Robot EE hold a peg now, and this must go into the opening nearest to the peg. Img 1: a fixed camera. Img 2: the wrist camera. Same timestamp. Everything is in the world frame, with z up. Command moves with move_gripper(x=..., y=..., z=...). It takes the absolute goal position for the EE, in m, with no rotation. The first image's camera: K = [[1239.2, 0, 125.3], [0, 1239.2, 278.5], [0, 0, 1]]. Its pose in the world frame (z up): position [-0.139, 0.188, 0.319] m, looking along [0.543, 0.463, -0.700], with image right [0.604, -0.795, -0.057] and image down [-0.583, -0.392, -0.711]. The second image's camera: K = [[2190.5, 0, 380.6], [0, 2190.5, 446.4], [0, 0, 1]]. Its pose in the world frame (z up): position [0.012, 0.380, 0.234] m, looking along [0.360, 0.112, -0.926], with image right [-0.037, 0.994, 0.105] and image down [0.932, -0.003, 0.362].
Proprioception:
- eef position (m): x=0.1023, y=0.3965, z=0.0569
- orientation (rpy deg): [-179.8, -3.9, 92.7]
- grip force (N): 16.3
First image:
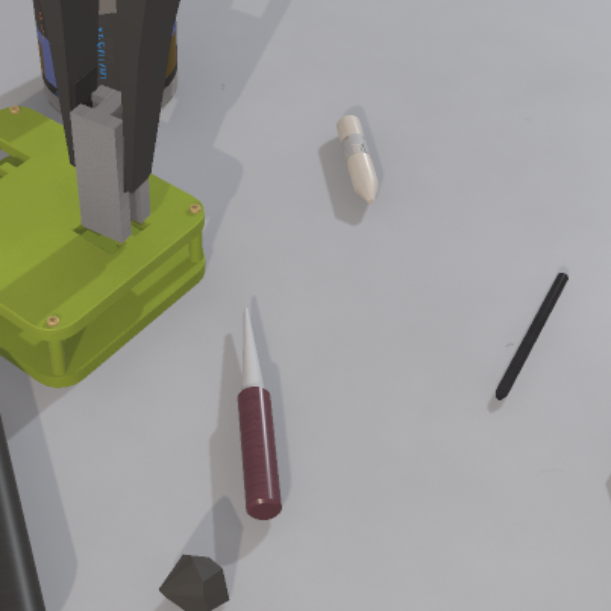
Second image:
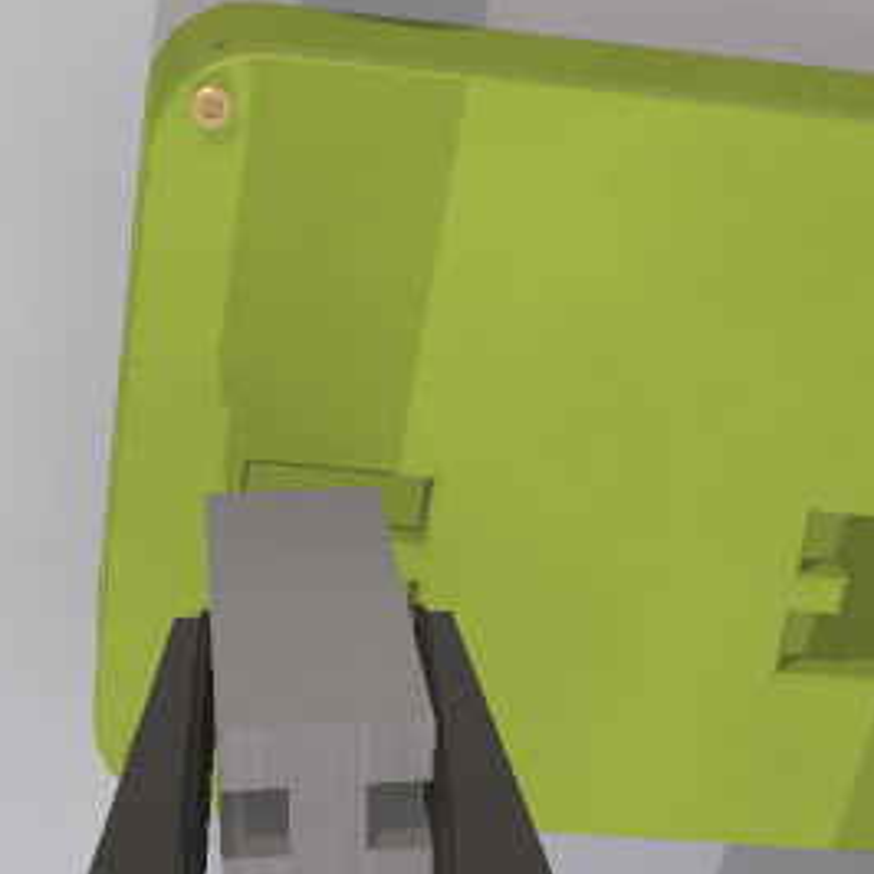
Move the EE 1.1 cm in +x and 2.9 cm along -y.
move_gripper(x=0.1133, y=0.3675, z=0.0569)
